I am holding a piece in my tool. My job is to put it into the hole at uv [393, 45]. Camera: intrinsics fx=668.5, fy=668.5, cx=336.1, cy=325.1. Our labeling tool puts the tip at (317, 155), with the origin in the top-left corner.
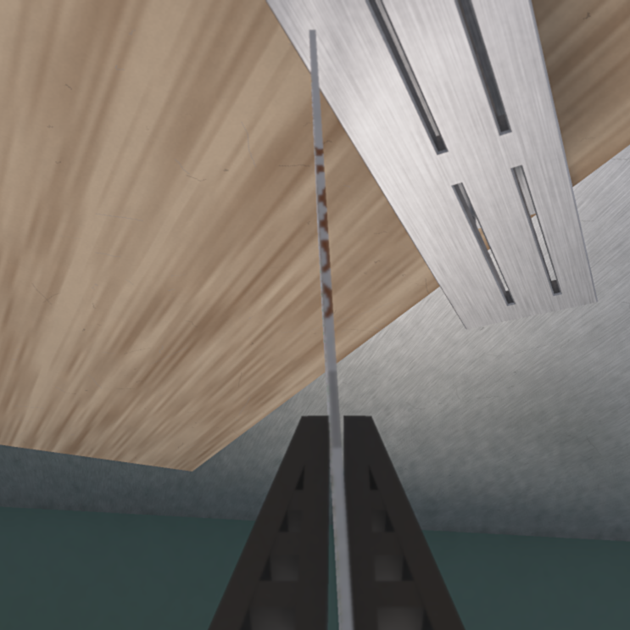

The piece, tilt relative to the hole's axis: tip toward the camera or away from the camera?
toward
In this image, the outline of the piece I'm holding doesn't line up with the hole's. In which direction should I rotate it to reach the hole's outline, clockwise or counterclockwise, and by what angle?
Counterclockwise, 25°.
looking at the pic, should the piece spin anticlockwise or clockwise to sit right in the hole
anticlockwise
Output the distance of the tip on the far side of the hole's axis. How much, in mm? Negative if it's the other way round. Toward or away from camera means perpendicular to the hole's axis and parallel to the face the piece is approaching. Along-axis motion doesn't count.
10.9
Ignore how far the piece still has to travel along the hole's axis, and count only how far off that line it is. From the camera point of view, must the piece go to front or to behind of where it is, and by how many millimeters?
To front, 10.9 mm
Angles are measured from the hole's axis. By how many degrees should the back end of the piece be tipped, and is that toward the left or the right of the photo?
2°, toward the left.
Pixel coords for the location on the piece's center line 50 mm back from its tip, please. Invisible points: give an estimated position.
(333, 450)
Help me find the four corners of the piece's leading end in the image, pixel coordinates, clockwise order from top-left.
(309, 37), (315, 36), (322, 233), (317, 233)
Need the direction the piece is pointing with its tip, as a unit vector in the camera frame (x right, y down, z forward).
[-0.06, -0.92, 0.38]
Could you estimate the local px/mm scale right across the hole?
6.2
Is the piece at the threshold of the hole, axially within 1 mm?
no
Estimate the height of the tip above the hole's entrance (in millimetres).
13.0 mm
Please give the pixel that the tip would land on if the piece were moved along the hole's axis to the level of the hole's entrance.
(317, 100)
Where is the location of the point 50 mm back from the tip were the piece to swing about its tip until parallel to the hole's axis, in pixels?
(315, 441)
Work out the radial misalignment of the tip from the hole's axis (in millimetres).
17.2 mm
